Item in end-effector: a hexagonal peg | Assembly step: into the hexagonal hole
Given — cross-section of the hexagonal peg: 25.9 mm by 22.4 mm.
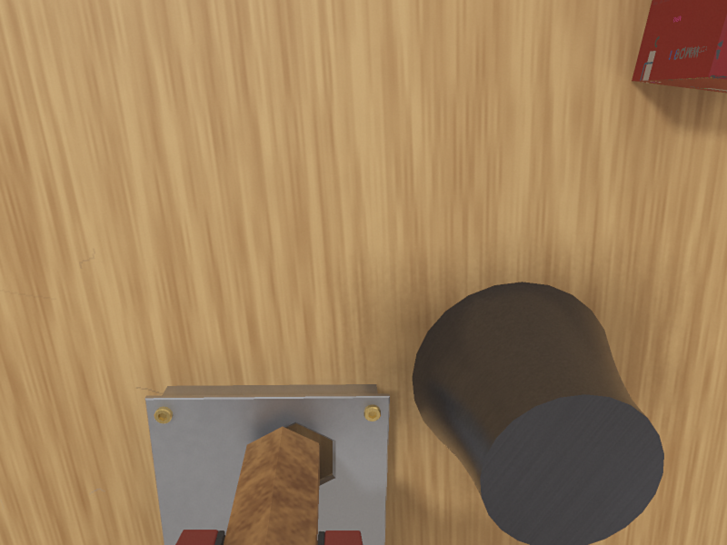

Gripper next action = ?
Move the hexagonal peg 4.2 mm right and 2.6 mm away from the camera. Then guide it straight in.
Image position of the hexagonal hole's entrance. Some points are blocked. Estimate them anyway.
(297, 460)
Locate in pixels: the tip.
(284, 459)
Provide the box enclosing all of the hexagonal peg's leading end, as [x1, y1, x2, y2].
[250, 429, 316, 487]
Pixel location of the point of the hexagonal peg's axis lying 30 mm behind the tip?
(274, 533)
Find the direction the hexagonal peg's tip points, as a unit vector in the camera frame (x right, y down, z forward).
[-0.06, -0.33, 0.94]
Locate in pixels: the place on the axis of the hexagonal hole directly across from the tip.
(296, 467)
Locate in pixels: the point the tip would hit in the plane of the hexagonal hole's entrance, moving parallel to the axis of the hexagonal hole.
(285, 452)
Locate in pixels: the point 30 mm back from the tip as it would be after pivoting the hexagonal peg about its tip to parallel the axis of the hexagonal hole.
(272, 532)
